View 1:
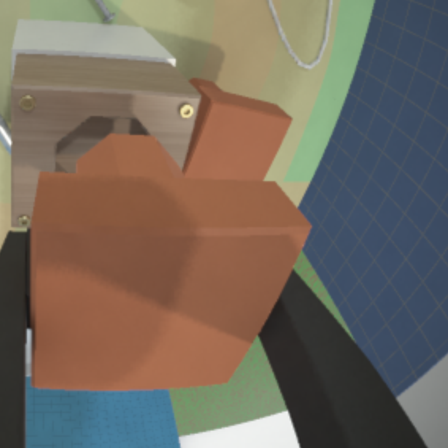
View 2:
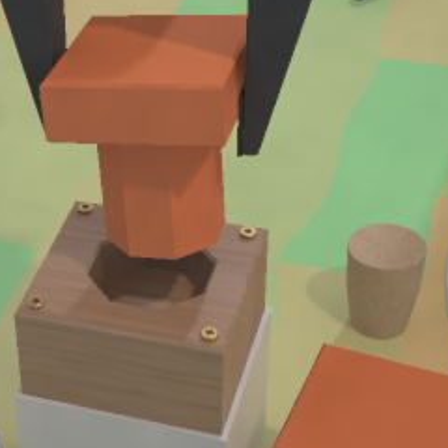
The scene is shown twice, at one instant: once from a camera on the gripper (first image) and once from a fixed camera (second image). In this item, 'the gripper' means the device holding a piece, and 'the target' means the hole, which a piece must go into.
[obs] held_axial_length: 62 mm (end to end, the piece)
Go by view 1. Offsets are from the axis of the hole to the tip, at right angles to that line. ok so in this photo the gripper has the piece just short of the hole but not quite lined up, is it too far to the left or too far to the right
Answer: too far to the right
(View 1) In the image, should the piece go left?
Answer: Yes
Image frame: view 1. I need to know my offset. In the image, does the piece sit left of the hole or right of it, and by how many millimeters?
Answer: Right of it, 4.9 mm
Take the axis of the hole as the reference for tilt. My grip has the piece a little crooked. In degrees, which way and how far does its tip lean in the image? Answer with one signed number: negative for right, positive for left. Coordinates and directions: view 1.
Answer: -2.6°
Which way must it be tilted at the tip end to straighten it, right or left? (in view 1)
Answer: left
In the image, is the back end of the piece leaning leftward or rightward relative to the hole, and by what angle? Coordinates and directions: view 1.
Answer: Leftward, 2.6°
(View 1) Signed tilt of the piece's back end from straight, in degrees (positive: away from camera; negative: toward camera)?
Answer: -7.9°
